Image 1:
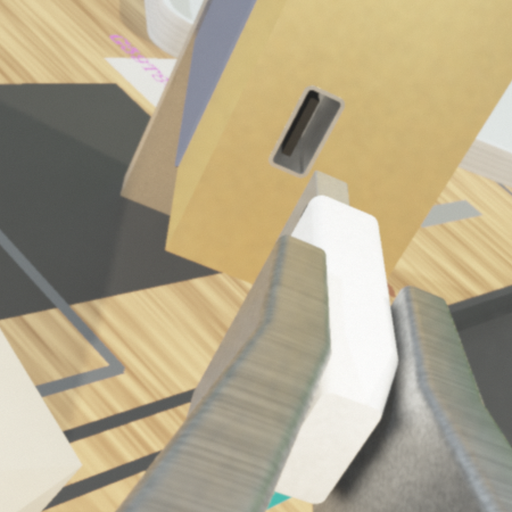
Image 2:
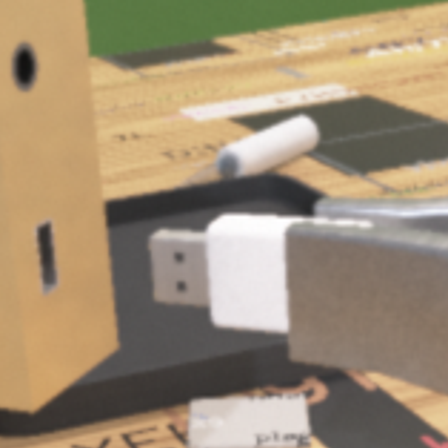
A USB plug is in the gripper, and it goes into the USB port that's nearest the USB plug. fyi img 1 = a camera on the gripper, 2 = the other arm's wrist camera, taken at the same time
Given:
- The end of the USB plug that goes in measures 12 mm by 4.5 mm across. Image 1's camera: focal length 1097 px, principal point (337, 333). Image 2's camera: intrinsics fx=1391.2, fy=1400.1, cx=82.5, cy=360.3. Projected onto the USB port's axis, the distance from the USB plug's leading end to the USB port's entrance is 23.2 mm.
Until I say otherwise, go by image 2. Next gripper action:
It's lined up and straight, so slide it straight in.

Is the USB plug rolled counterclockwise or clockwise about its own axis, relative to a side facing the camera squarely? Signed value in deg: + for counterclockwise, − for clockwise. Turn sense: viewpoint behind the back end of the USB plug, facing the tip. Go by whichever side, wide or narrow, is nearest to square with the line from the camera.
20
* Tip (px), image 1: (310, 214)
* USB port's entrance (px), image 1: (306, 132)
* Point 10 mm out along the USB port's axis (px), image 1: (307, 165)
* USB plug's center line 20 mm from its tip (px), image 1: (315, 304)
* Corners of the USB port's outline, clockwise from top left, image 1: (309, 88), (342, 103), (302, 175), (271, 161)
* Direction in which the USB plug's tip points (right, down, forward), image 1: [-0.05, -0.59, 0.81]
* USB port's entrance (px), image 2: (47, 257)
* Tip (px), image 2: (157, 265)
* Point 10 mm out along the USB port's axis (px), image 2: (93, 260)
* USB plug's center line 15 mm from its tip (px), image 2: (234, 271)
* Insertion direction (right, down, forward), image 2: [-0.86, -0.10, 0.50]
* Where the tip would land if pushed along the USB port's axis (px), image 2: (47, 257)
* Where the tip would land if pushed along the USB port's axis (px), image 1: (306, 133)

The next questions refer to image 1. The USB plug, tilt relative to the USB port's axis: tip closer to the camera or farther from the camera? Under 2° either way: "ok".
ok

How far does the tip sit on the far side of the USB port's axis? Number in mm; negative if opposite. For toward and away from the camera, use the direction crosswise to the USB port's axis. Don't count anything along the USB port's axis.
0.0
